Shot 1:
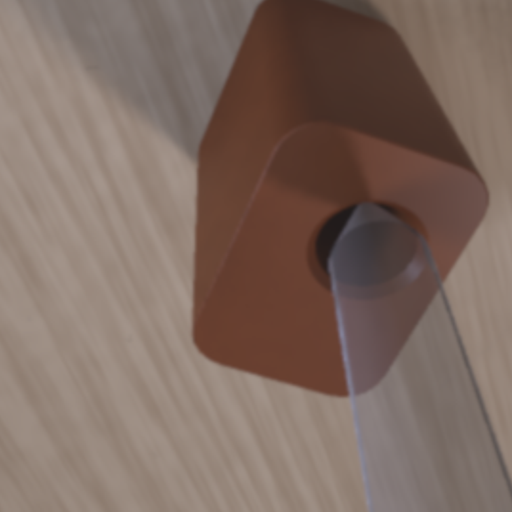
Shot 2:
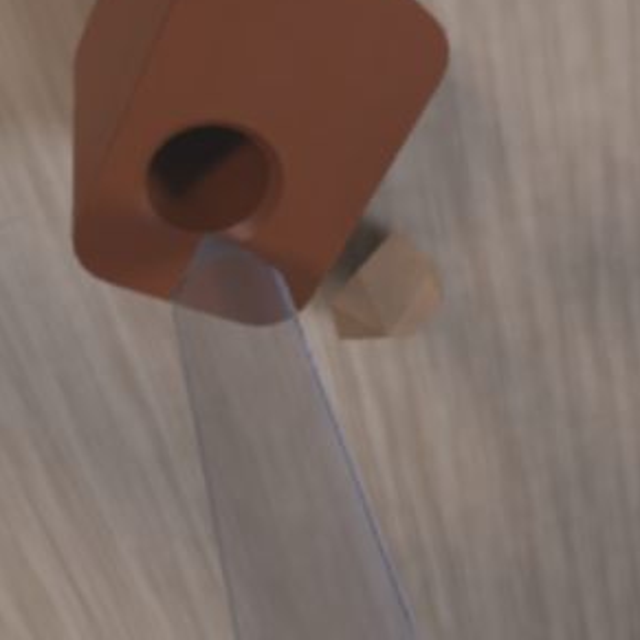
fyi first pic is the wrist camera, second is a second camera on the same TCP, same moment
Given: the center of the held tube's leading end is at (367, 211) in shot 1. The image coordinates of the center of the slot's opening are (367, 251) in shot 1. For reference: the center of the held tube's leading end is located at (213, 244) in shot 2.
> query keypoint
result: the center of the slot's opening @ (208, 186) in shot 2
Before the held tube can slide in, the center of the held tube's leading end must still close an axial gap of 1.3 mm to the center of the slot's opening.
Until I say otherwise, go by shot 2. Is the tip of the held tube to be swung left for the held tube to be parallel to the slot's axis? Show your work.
Tip at (213, 244)
50 mm back along its center line: (290, 514)
If it were straight, that would be at (276, 515)
The difference has a component of 13.9 px right
At about 9.69 px/mm, that's 13.9 / 9.69 = 1.4 mm
Its back end leans asin(1.4 / 50) = 2° that way, so its tip points left
So: no
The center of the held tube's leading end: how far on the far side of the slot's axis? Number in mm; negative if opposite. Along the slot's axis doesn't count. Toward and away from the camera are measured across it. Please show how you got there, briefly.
Shot 2: tip at (213, 244), slot at (208, 186)
Shot 1: tip at (367, 211), slot at (367, 251)
Let g be the gap along the axis, d the offset away from shot 2's camera, and s the offset to the right in shot 2
s ≈ -1.4 mm
In shot 2 it looks 8.7 mm out along the axis: 0.52 g + 0.85 d + 0.01 s = 8.7
In shot 1 it looks -6.6 mm out along the axis: 0.61 g - 0.79 d - 0.04 s = -6.6
Solving: g = 1.3 mm, d = 9.4 mm
So: 9.4
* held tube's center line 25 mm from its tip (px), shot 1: (391, 306)
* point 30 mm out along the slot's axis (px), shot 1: (402, 373)
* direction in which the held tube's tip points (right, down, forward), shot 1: [0.04, -0.45, 0.89]
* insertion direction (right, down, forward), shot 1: [0.01, -0.45, 0.90]
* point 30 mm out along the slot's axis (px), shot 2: (240, 313)
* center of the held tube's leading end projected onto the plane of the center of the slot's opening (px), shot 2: (212, 239)
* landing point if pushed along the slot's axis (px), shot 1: (365, 207)
